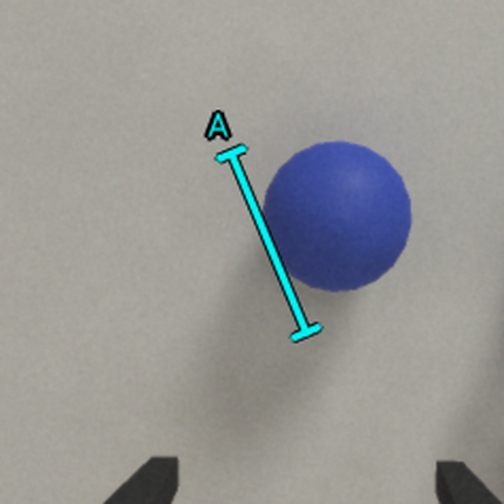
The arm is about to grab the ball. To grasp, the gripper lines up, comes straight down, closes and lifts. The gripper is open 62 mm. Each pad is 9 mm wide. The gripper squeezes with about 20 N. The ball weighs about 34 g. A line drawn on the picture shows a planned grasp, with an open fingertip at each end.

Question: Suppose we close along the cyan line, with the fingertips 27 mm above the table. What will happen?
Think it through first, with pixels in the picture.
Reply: Open fingertips: (231, 153) and (306, 332)
Way in: clear.
The fingers overlap it by 11 mm from their tips.
They only catch its edge, so the first finger pushes it aside.
Answer: A finger catches its edge, and pushes it aside.
